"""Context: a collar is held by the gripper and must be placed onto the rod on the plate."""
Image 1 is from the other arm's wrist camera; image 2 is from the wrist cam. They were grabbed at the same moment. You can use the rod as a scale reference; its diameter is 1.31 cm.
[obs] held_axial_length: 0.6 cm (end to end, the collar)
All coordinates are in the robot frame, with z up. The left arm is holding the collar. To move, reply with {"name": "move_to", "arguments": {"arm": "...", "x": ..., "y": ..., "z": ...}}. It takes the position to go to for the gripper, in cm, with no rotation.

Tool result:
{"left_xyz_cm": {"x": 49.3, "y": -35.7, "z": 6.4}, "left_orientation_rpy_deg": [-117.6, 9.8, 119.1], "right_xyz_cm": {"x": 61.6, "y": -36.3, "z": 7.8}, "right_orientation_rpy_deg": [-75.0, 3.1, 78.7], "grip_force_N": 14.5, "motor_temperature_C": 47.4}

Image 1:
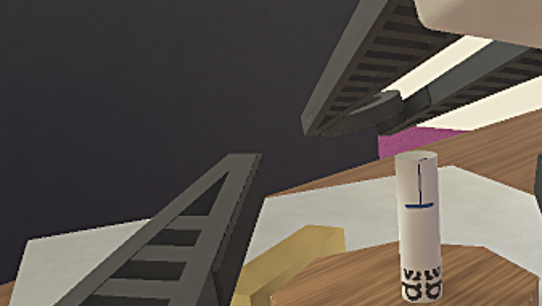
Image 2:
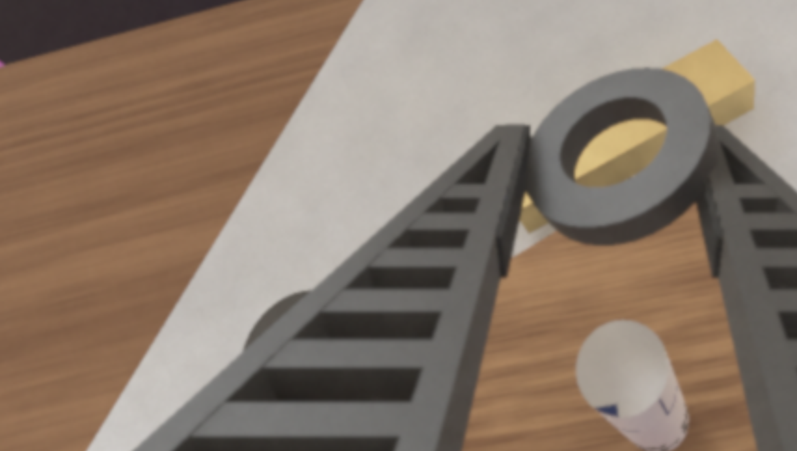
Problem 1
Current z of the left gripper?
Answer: 6.4 cm

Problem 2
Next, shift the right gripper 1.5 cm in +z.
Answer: {"name": "move_to", "arguments": {"arm": "right", "x": 61.6, "y": -36.3, "z": 9.3}}

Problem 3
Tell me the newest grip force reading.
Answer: 14.5 N
